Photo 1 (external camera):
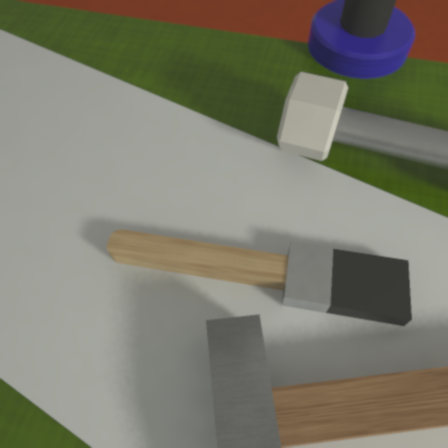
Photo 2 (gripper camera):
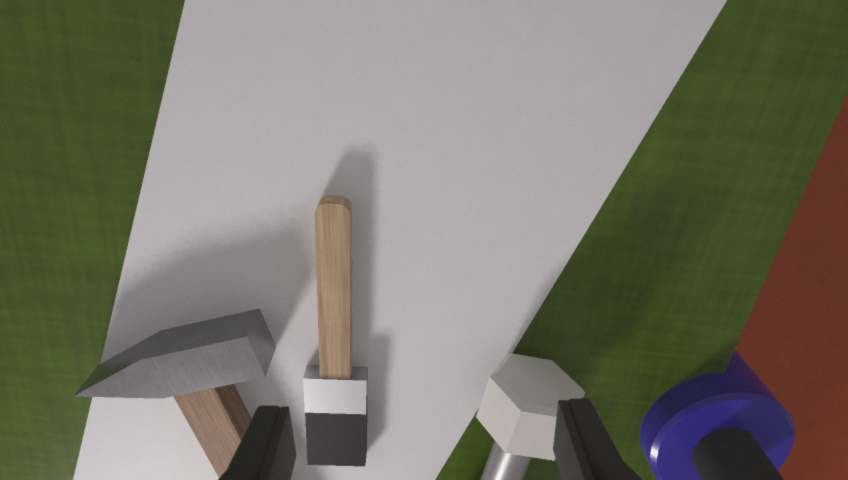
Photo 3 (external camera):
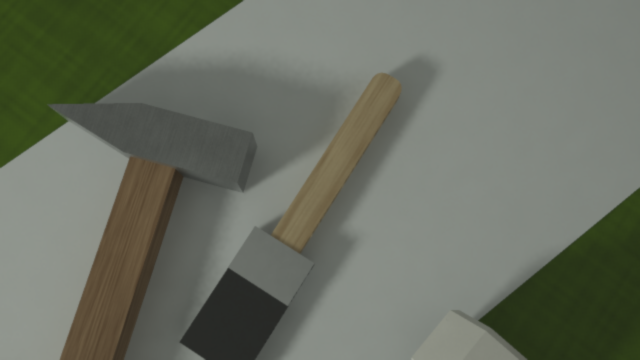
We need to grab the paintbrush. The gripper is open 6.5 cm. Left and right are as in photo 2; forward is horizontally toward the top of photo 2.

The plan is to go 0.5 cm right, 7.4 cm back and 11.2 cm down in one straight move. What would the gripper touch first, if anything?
Nothing
